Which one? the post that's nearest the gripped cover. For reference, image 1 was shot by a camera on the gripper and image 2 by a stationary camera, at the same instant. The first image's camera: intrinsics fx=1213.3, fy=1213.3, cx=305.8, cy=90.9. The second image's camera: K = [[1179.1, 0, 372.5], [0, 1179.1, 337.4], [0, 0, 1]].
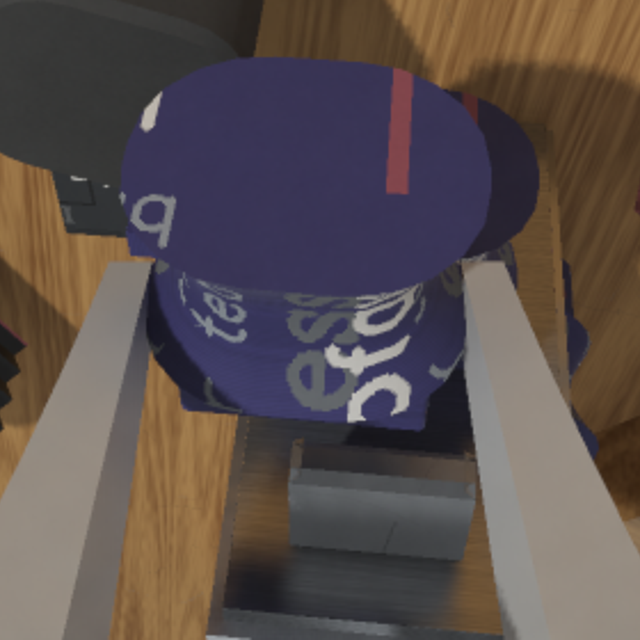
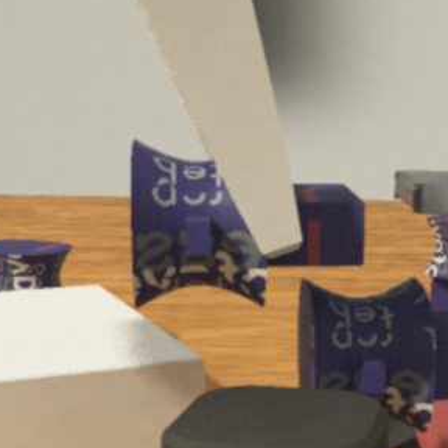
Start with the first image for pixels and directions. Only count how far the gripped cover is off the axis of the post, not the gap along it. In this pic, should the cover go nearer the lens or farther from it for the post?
Nearer
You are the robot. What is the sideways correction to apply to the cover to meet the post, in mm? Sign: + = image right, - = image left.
+10 mm
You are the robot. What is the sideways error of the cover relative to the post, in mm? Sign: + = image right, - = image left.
-10 mm
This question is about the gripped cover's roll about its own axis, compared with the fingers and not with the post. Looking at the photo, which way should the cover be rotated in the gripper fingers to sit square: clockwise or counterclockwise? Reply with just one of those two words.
counterclockwise
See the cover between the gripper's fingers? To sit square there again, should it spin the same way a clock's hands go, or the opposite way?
It should spin the opposite way to a clock's hands, by 5°.
